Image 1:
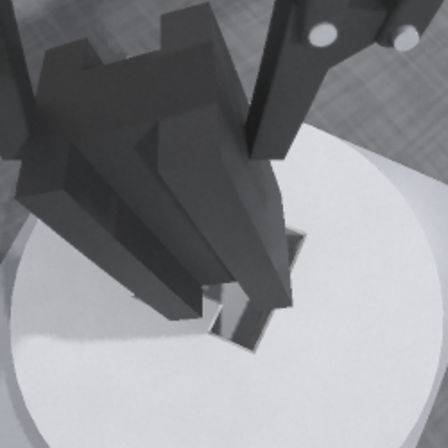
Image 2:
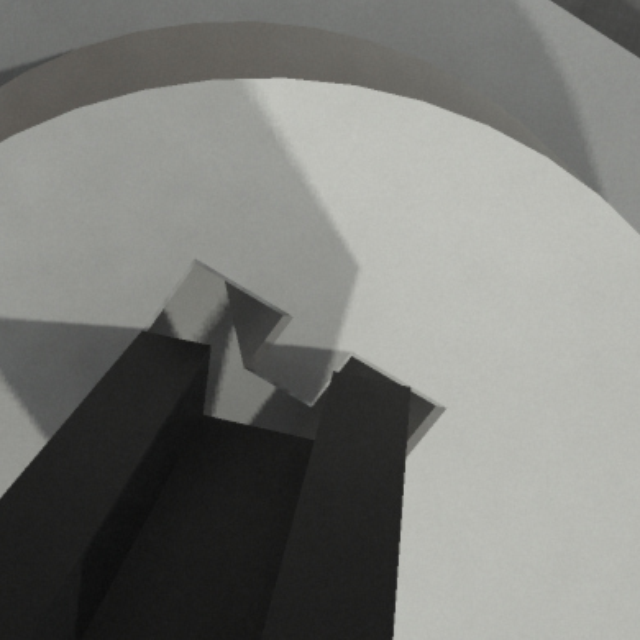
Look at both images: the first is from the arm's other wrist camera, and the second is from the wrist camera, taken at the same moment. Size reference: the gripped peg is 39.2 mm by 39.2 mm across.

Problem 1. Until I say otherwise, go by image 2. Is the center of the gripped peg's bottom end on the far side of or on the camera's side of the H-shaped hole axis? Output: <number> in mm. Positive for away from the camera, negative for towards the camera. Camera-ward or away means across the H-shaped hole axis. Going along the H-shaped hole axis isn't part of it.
-0.1

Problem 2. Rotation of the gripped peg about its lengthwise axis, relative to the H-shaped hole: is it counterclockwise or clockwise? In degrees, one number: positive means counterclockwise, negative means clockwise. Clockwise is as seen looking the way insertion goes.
+27.9

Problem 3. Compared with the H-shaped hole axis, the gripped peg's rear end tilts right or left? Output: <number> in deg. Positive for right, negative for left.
-13.7

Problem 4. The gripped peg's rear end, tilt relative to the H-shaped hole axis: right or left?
left

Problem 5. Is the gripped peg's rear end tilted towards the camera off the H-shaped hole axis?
yes
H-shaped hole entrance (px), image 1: (221, 265)
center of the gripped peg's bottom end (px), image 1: (227, 257)
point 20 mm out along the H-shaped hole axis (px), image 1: (224, 252)
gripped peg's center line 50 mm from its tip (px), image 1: (176, 181)
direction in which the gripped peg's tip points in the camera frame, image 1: [0.39, 0.55, 0.74]
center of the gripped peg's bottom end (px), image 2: (256, 486)
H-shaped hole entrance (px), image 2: (236, 445)
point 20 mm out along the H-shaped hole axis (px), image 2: (252, 532)
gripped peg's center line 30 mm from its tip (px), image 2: (218, 591)
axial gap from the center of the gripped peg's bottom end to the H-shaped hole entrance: 10.4 mm
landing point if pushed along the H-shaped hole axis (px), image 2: (247, 443)
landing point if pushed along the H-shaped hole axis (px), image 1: (226, 263)

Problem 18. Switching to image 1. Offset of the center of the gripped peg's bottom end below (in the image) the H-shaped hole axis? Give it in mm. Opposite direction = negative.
-0.5

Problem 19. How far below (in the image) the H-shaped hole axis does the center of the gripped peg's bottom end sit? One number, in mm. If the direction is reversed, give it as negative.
-0.5

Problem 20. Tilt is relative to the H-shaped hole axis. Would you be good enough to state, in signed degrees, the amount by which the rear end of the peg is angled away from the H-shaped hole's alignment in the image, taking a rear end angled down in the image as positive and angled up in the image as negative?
-10.0°

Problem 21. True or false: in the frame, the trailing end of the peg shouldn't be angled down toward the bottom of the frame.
False
